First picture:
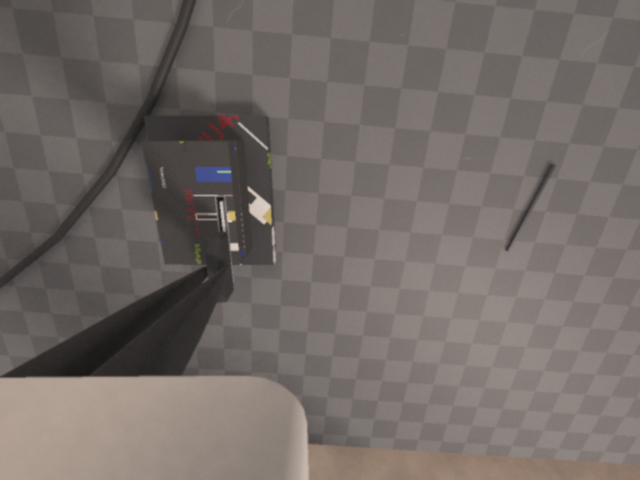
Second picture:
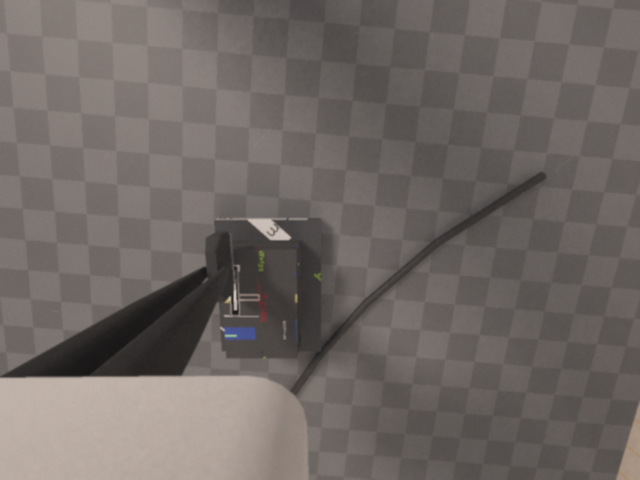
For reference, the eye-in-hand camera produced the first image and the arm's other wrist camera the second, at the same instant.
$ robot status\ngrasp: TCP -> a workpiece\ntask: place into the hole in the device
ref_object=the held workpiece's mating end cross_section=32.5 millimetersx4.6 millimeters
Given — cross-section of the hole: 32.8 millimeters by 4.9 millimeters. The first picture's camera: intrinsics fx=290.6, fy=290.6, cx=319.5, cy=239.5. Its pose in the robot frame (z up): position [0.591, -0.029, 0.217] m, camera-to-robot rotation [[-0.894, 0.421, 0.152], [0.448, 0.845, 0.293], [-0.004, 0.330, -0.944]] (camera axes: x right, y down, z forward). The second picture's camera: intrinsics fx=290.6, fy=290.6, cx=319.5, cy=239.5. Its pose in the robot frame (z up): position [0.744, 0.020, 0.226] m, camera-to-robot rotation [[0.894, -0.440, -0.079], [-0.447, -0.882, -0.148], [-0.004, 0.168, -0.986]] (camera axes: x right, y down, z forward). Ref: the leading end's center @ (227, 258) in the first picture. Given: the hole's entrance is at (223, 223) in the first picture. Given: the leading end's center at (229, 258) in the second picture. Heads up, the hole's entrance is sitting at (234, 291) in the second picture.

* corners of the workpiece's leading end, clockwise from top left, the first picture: (221, 232), (228, 232), (234, 282), (226, 282)
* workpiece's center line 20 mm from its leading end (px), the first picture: (217, 270)
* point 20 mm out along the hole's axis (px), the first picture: (211, 233)
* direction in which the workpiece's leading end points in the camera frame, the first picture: [-0.02, -0.28, 0.96]
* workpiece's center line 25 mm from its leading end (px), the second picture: (214, 272)
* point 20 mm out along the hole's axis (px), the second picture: (224, 303)
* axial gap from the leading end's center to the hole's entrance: 2.0 mm
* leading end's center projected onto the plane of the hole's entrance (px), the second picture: (230, 258)
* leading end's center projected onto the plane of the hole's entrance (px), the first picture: (228, 256)
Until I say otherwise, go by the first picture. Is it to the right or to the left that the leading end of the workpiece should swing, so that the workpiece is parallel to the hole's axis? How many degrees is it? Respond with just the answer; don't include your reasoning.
right, 2°
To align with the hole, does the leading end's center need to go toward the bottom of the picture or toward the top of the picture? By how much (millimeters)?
up, 21.9 mm
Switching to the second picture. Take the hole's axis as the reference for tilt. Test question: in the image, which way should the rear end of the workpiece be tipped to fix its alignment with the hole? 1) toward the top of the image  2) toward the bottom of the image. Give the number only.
1
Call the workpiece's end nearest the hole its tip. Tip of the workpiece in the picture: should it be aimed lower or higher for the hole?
lower
